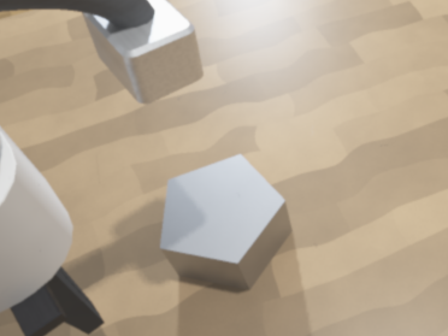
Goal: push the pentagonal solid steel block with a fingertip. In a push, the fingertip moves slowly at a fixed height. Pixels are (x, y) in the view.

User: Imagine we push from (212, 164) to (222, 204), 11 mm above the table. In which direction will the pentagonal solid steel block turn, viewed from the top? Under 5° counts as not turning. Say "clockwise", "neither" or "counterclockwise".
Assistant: neither

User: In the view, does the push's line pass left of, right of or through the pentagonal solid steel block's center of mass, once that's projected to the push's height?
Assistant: Through it

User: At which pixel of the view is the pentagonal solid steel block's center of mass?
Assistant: (225, 222)

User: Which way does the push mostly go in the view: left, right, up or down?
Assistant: down
